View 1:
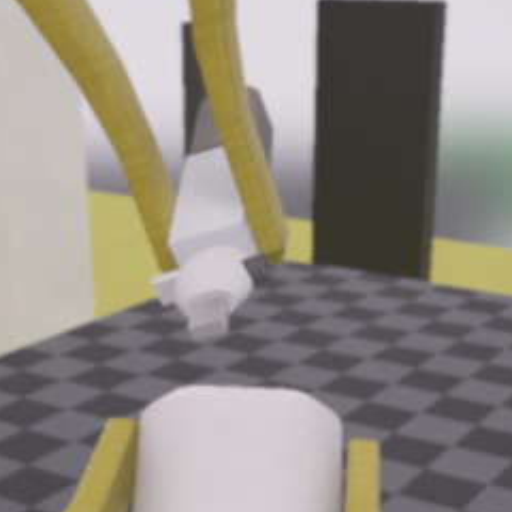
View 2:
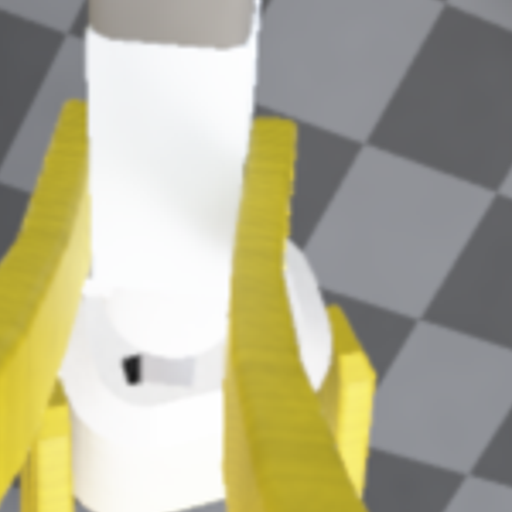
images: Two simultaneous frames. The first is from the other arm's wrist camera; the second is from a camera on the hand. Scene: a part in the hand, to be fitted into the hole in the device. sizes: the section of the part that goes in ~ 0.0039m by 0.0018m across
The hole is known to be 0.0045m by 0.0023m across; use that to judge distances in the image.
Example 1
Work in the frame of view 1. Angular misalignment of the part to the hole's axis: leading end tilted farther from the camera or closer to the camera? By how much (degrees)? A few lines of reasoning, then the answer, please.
Leading end at (207, 330)
30 mm back along its center line: (225, 199)
If it were straight, that would be at (218, 129)
The difference has a component of 57.5 px farther from the camera
At about 5.49 px/mm, that's 57.5 / 5.49 = 10.5 mm
Its back end leans asin(10.5 / 30) = 20° that way, so its leading end points closer to the camera
Final answer: Closer, 20°
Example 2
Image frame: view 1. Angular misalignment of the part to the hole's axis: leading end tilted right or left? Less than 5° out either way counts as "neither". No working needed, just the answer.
neither
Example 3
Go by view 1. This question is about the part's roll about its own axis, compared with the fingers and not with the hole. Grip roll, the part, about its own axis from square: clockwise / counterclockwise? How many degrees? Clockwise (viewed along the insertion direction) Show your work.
Across its leading end, its midline runs from (190, 335) to (224, 326)
Square in the fingers, that would run from (190, 335) to (224, 326)
So it's rolled about 0°
Final answer: 0°
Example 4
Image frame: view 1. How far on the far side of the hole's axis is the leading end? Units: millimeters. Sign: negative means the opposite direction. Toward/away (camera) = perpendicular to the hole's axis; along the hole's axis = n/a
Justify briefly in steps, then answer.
View 1: leading end at (207, 330), hole at (203, 402)
View 2: leading end at (169, 375), hole at (151, 365)
Let g be the gap along the axis, d the offset away from view 1's camera, and s the offset to the right in view 1
s ≈ 0.0 mm
In view 1 it looks 7.9 mm out along the axis: 0.86 g - 0.51 d = 7.9
In view 2 it looks -0.4 mm out along the axis: 0.29 g + 0.85 d + 0.45 s = -0.4
Solving: g = 7.4 mm, d = -3.0 mm
Final answer: -3.0
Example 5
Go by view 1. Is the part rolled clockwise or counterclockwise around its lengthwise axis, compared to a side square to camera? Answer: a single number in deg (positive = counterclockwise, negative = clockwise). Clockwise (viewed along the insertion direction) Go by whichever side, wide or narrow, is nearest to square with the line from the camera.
-28
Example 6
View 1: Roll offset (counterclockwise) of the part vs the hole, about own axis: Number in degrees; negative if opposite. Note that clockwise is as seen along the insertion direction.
-23
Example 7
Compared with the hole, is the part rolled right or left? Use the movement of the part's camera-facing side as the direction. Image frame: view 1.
Left
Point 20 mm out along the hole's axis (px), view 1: (211, 256)
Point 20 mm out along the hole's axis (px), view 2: (168, 281)
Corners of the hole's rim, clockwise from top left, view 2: (119, 358), (175, 344), (183, 372), (127, 387)
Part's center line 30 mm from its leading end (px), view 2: (174, 82)
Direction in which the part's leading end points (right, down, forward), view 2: [-0.04, 0.71, 0.71]
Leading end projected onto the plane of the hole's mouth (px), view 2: (162, 402)
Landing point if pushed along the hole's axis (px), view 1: (204, 387)
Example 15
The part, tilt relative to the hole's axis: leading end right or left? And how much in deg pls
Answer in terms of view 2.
Right, 7°
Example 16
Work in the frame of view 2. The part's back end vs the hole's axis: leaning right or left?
Left
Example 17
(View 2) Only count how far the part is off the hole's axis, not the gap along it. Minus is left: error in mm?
1.5 mm
